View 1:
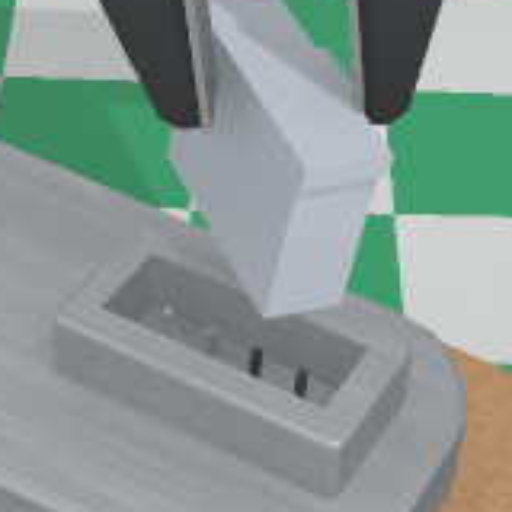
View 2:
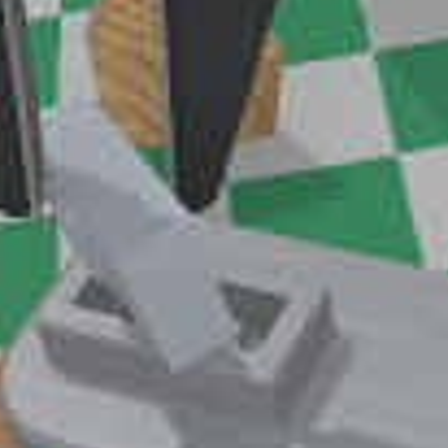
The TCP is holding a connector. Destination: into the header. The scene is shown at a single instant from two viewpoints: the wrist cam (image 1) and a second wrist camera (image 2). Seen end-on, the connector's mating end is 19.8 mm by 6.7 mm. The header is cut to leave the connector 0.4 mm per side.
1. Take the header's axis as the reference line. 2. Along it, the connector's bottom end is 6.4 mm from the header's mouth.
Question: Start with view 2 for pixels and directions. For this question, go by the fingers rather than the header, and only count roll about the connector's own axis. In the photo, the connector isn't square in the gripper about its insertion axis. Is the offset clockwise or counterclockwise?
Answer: Counterclockwise
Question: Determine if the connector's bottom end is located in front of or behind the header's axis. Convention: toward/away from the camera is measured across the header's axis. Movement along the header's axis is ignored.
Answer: in front
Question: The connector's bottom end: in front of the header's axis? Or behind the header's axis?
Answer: in front
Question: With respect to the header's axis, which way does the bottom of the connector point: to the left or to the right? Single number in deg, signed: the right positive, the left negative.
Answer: 8
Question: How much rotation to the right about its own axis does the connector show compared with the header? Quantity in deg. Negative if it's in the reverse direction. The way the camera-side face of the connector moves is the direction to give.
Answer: -35
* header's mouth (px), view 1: (235, 327)
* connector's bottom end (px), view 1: (250, 230)
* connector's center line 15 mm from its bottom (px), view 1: (287, 82)
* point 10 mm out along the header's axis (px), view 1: (240, 236)
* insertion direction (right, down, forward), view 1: [-0.12, 0.80, 0.59]
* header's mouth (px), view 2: (178, 300)
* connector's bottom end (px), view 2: (159, 291)
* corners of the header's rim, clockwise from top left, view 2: (106, 252), (291, 297), (257, 353), (68, 304)
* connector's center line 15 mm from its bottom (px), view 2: (102, 178)
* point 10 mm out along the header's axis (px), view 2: (159, 226)
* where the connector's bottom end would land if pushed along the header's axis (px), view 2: (172, 337)
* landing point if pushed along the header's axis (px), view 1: (246, 287)
